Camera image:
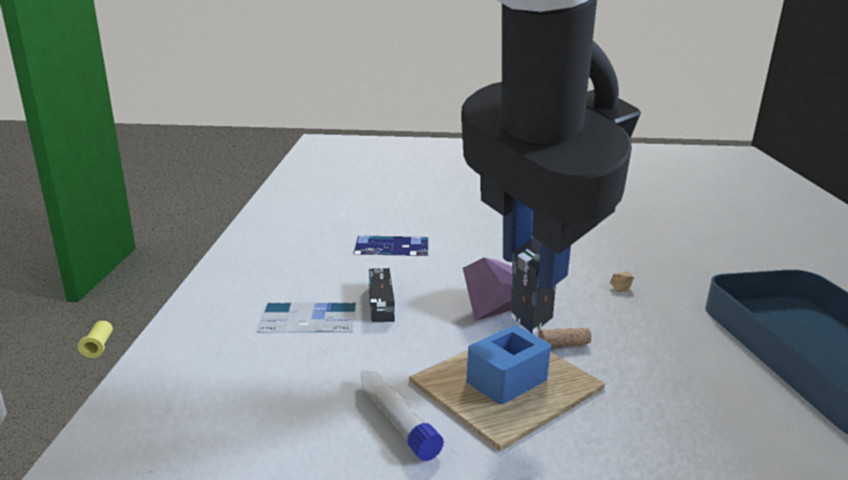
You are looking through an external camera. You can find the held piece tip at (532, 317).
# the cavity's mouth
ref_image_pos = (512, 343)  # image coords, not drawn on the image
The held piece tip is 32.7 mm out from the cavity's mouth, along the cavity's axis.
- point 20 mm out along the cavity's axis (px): (514, 321)
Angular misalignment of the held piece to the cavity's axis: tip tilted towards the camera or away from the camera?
away
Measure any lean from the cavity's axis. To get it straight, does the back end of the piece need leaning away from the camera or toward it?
Away from the camera
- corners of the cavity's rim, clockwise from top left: (490, 341), (512, 331), (535, 344), (513, 355)
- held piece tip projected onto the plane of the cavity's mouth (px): (528, 354)
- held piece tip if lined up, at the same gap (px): (516, 306)
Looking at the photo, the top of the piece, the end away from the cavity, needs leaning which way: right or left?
right
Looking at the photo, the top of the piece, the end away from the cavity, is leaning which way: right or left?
left
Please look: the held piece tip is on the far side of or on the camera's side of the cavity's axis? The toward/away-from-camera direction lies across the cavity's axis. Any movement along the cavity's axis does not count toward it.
camera's side
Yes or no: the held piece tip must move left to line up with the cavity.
yes
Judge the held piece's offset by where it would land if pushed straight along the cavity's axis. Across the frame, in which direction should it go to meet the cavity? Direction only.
left
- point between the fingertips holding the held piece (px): (534, 265)
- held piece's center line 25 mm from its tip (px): (533, 296)
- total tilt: 23°
